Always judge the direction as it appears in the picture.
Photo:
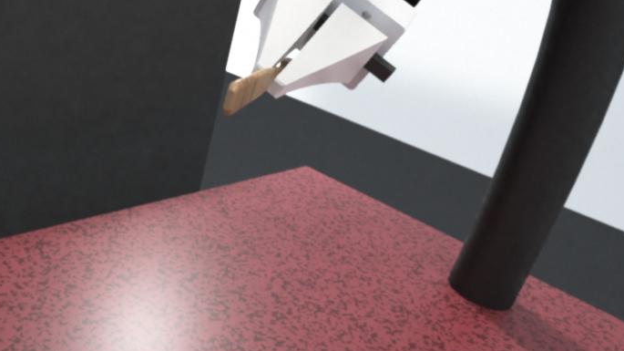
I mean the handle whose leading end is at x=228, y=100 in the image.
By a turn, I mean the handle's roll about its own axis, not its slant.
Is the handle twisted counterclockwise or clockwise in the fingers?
Counterclockwise

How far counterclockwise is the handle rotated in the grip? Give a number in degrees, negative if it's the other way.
20
